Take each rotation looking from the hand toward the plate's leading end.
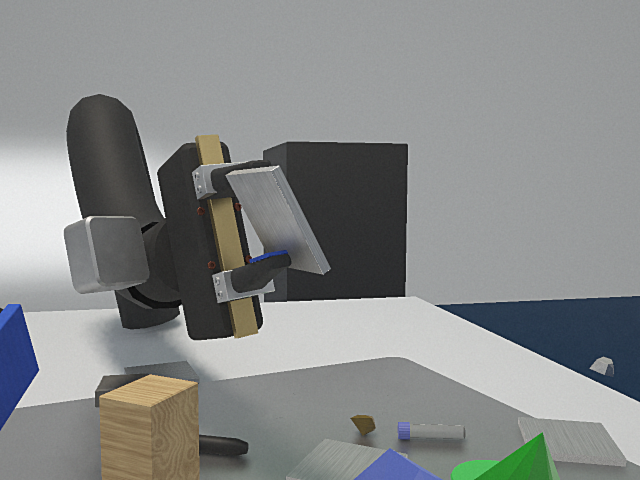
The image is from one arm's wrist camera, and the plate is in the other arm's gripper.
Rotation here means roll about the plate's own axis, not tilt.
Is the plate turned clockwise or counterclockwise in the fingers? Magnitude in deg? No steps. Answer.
Clockwise, 23°

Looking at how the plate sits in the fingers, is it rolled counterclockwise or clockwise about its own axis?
Clockwise
